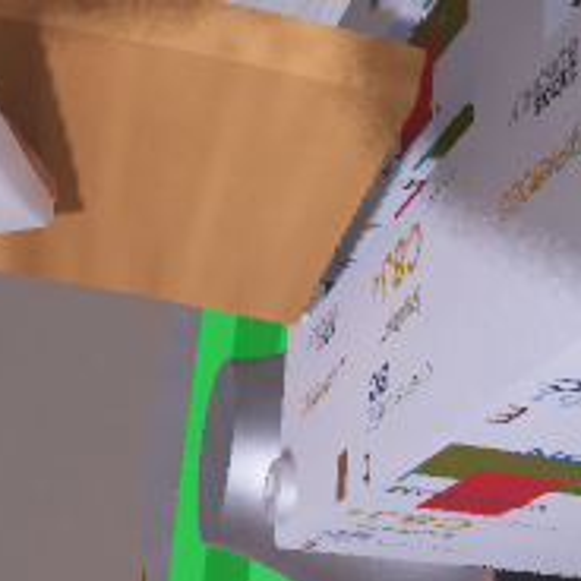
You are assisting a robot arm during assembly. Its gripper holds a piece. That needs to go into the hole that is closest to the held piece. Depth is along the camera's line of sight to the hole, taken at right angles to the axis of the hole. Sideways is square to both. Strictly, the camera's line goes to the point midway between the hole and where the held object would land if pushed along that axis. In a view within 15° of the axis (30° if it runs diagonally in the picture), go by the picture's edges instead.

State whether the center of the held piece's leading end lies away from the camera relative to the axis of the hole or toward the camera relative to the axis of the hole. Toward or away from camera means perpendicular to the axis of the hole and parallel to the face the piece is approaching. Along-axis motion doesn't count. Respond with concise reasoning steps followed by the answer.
Leading end at [349, 210], hole at [373, 215]
Gap along the axis ≈ 3.3 mm
Pushed straight in, it lands at [386, 217]
Its miss has a component of 12.3 px toward the camera
Scale that way ≈ 2.92 px/mm
Offset = 12.3 / 2.92 = 4.2 mm
So: toward
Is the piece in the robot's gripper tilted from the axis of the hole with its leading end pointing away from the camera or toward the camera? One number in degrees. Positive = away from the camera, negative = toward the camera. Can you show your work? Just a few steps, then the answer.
If it were straight, the piece would be seen about 76° from end-on
It's seen about 83° from end-on
Its back end leans 83 - 76 = 7° away from the camera, so its leading end points toward the camera
So: -7
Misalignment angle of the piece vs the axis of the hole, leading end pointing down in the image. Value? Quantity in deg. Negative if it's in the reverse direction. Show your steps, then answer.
Leading end at [349, 210]
20 mm back along its center line: [124, 163]
If it were straight, that would be at [121, 177]
The difference has a component of 14.1 px up in the image
At about 11.63 px/mm, that's 14.1 / 11.63 = 1.2 mm
Its back end leans asin(1.2 / 20) = 3° that way, so its leading end points down in the image
So: +3
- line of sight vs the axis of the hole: 75°
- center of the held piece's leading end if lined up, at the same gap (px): [338, 209]
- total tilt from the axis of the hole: 8°
